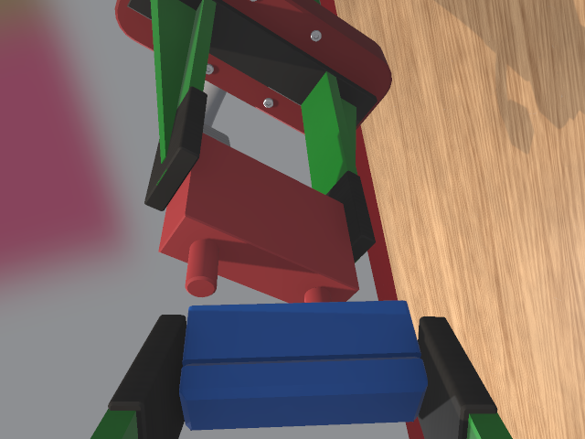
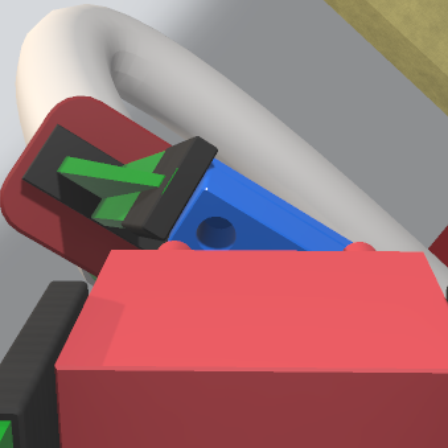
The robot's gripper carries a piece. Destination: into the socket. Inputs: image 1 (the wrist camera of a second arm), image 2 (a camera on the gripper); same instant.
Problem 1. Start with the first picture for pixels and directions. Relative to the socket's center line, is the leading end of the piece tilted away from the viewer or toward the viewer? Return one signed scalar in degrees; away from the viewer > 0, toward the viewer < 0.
0.0
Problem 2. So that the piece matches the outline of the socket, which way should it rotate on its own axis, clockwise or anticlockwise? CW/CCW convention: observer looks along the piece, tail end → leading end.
Clockwise
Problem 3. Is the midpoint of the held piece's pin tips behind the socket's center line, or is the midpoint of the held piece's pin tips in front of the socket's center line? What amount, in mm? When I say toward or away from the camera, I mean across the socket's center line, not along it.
3.4 mm behind
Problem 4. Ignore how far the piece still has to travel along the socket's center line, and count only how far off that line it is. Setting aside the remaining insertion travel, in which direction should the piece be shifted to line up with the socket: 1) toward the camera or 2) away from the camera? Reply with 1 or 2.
1
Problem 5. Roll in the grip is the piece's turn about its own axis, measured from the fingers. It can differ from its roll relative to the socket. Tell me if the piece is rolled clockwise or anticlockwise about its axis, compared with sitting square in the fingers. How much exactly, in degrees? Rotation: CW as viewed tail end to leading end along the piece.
0.0°
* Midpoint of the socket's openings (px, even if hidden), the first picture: (298, 322)
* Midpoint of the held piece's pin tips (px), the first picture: (264, 312)
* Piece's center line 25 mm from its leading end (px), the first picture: (263, 245)
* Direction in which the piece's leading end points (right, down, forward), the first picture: [0.06, 0.65, -0.75]
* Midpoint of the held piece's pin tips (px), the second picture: (266, 258)
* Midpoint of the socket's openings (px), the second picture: (290, 279)
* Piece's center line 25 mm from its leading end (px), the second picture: (266, 316)
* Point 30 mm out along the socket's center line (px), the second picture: (295, 353)
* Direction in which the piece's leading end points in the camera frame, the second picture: [0.01, -0.24, 0.97]
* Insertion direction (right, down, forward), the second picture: [0.01, -0.24, 0.97]
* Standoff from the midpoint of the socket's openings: 6.3 mm
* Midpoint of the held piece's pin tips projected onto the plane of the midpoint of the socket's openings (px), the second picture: (266, 245)
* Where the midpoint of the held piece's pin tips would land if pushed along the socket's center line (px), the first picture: (264, 332)
